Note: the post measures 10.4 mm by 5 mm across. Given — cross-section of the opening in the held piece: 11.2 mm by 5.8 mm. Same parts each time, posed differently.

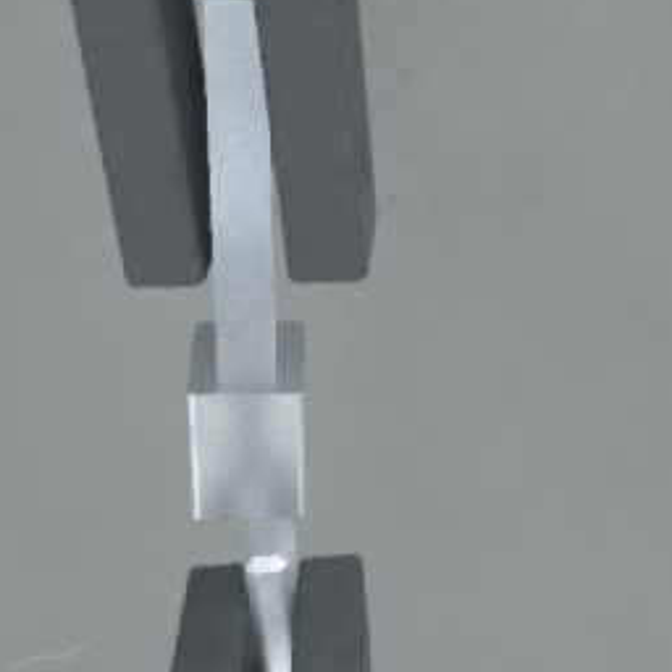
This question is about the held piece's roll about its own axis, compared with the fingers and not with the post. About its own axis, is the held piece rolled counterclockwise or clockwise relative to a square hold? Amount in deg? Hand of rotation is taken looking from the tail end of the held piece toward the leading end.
Counterclockwise, 8°
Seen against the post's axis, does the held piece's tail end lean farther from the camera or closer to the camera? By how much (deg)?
Farther, 5°
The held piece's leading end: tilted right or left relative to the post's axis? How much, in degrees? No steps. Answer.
Left, 6°
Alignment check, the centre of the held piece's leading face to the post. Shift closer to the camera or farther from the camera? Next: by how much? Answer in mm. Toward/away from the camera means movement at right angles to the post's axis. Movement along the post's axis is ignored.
Farther, 5 mm
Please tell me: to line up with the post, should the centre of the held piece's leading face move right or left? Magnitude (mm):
Right, 1 mm
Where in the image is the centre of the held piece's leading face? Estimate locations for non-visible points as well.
(251,478)
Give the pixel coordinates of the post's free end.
(267,534)
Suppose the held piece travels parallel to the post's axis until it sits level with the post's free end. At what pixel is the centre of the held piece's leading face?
(264,560)
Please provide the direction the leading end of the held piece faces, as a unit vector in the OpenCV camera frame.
[-0.06, 0.89, 0.44]

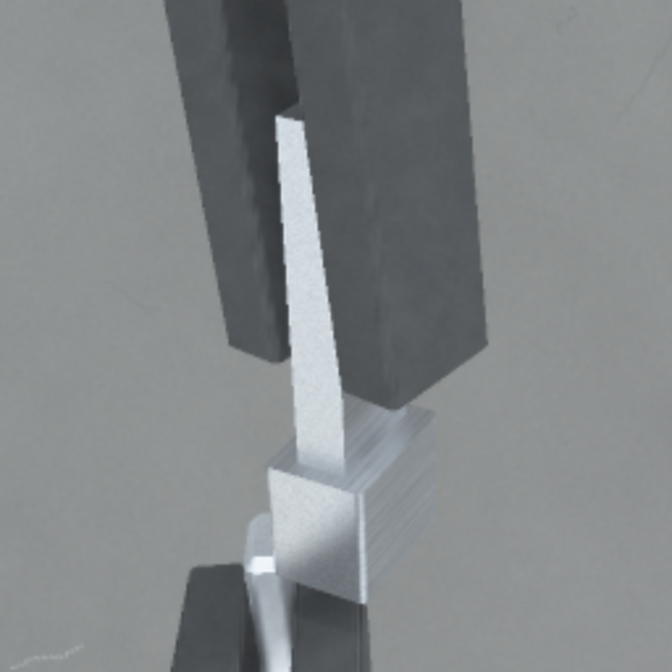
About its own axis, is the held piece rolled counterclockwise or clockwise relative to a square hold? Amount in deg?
Counterclockwise, 13°
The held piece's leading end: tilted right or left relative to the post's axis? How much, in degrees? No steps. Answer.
Left, 3°
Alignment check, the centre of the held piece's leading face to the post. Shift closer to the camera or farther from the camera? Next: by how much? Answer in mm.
Farther, 7 mm
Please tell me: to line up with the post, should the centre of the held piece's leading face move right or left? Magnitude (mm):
Left, 10 mm
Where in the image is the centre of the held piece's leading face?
(357,546)
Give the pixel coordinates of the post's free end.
(267,534)
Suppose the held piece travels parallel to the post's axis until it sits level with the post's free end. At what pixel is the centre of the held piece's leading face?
(359,557)
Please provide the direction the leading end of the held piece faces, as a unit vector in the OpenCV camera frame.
[-0.03, 0.85, 0.53]

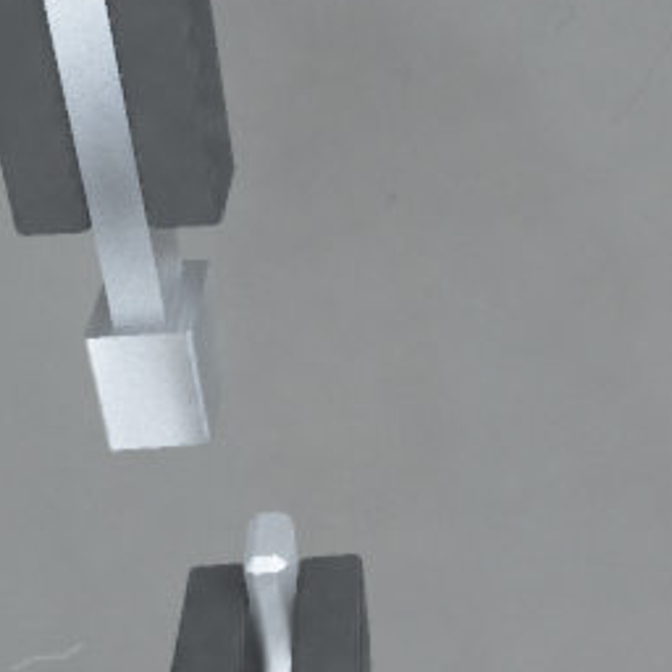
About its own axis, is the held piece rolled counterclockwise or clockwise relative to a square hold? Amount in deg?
0°
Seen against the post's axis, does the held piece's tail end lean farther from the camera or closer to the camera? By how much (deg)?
Farther, 1°
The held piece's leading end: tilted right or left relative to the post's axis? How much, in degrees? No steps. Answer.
0°
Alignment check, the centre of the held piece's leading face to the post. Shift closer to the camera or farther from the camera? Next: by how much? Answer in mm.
Closer, 12 mm
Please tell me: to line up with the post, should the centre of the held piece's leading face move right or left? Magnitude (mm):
Right, 8 mm
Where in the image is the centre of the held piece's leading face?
(170,407)
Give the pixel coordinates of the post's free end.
(267,534)
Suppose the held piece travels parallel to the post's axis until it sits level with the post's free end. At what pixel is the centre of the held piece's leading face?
(185,485)
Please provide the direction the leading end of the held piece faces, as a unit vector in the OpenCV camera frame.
[0.04, 0.85, 0.53]

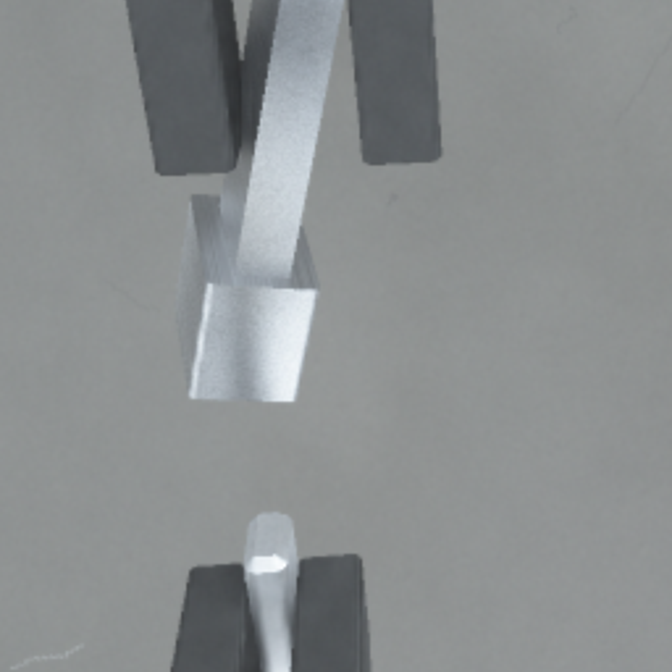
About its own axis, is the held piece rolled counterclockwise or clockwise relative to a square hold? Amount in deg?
Counterclockwise, 12°
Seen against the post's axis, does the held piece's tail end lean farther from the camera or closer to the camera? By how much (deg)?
Closer, 7°
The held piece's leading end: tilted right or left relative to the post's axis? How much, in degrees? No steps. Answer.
Left, 15°
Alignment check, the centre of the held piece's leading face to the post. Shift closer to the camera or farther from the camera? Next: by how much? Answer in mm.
Closer, 4 mm
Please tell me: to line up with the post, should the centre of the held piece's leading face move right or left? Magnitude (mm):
Right, 1 mm
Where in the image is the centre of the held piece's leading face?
(233,353)
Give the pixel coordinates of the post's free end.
(267,534)
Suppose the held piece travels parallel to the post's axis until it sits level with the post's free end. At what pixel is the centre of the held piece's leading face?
(258,512)
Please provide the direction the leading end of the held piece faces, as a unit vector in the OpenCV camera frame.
[-0.25, 0.79, 0.56]

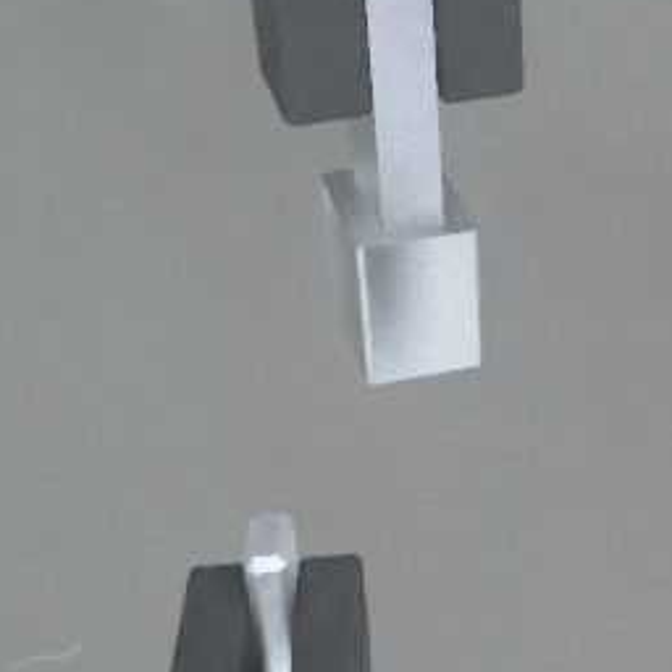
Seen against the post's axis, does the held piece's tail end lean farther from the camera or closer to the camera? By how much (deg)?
0°
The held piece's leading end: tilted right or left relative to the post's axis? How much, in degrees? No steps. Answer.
0°
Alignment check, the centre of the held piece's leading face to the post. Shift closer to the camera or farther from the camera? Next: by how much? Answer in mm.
Farther, 10 mm
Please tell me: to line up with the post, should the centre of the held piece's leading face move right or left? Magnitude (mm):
Left, 17 mm
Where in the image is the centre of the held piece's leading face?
(406,334)
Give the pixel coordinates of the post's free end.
(267,534)
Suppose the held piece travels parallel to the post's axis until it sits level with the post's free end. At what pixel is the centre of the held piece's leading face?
(425,568)
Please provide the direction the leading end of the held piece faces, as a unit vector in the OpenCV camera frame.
[0.02, 0.84, 0.54]

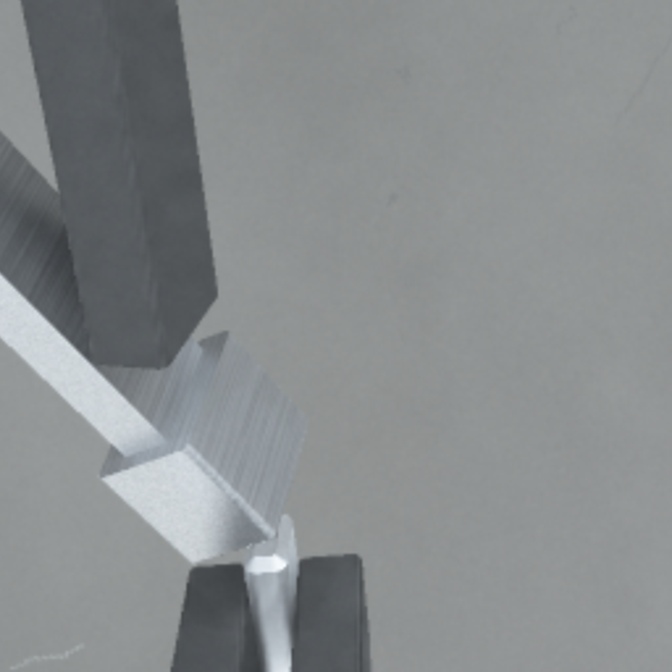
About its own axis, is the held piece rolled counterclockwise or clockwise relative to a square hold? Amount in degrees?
Counterclockwise, 3°
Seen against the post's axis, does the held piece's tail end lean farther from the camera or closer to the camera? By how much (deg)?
Closer, 1°
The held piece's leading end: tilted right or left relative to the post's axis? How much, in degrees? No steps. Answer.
Right, 29°
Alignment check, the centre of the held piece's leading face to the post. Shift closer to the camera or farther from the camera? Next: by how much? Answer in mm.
Farther, 6 mm
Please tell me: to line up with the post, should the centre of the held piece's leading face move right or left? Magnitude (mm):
Right, 1 mm
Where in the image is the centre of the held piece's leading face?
(252,490)
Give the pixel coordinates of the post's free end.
(267,534)
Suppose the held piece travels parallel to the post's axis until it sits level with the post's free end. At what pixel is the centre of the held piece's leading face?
(264,570)
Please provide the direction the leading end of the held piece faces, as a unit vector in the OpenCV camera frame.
[0.49, 0.66, 0.57]

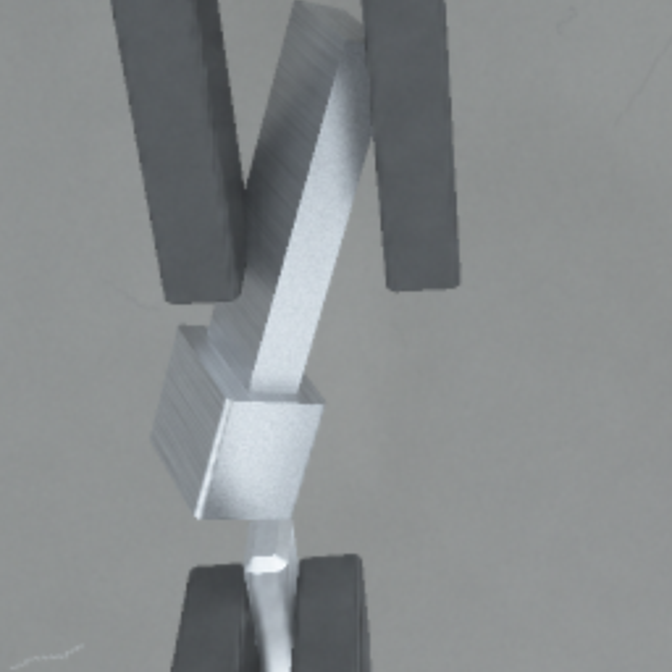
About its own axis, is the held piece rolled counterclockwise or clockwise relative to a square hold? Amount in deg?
Counterclockwise, 27°
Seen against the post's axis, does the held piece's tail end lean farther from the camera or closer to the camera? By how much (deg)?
Farther, 4°
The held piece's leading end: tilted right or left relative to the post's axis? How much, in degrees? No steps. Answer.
Left, 21°
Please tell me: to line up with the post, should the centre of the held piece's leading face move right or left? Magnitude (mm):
Right, 4 mm
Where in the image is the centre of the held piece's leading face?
(219,478)
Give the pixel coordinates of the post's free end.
(267,534)
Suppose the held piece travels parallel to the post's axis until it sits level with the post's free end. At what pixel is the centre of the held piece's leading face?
(228,535)
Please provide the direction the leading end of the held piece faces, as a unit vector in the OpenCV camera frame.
[-0.31, 0.87, 0.37]

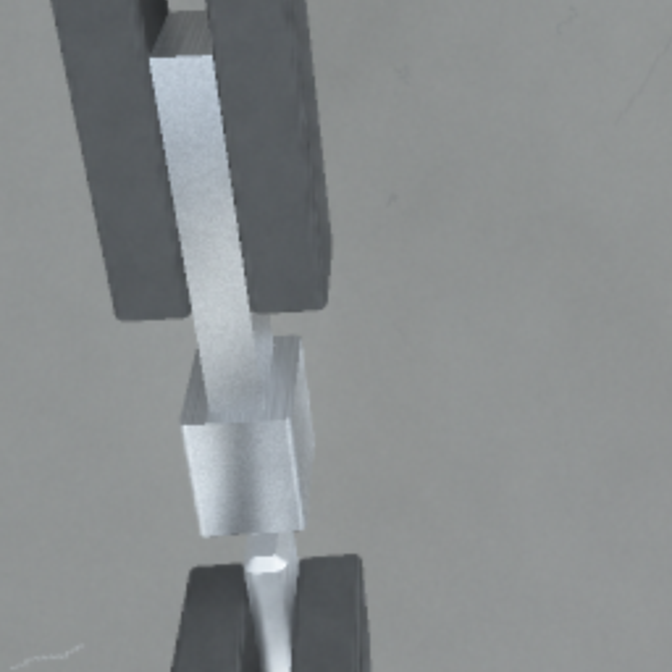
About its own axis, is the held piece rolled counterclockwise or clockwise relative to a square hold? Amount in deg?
0°
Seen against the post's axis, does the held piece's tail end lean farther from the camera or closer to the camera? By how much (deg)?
0°
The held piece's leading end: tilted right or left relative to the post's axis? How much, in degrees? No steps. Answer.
0°
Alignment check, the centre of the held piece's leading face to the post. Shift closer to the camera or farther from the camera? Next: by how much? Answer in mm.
0 mm
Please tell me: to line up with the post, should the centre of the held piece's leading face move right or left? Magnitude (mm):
0 mm
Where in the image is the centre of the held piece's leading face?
(259,488)
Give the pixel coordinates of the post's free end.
(267,534)
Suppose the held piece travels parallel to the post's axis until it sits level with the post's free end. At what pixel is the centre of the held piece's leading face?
(267,534)
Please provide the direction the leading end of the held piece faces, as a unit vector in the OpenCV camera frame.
[0.03, 0.84, 0.53]
